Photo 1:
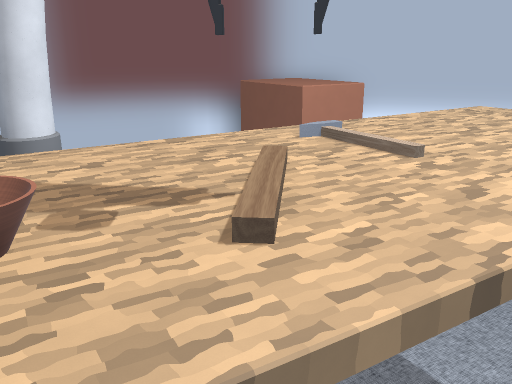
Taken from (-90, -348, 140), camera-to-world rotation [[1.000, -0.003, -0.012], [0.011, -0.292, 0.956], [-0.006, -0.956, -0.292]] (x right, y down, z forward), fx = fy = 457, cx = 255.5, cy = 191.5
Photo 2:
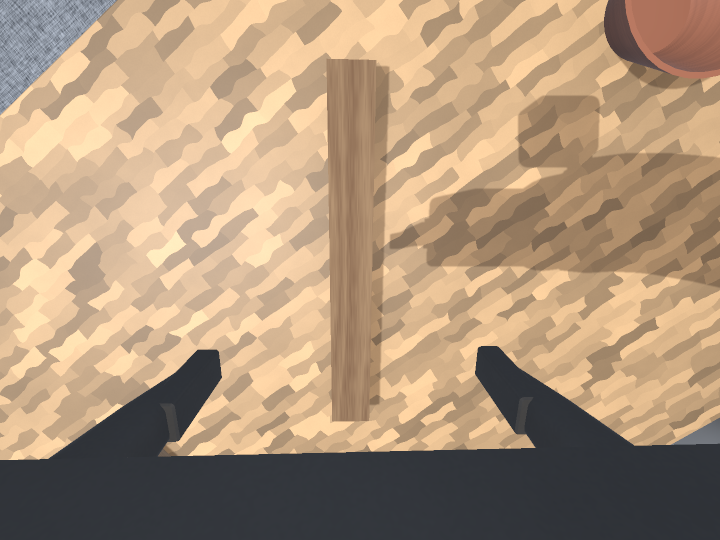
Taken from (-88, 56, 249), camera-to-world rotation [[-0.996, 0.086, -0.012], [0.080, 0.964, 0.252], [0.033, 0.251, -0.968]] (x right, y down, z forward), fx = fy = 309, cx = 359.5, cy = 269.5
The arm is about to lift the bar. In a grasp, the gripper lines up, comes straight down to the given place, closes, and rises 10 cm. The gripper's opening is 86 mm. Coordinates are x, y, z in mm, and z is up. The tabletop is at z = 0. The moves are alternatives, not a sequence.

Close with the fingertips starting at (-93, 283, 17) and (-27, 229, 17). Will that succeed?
No.

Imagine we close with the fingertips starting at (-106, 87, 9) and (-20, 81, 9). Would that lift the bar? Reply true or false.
true

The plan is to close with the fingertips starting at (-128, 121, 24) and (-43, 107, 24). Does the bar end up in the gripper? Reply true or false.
false

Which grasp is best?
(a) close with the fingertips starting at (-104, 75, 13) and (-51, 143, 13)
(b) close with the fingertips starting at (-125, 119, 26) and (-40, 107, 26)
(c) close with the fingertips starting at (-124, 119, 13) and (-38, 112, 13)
(c)
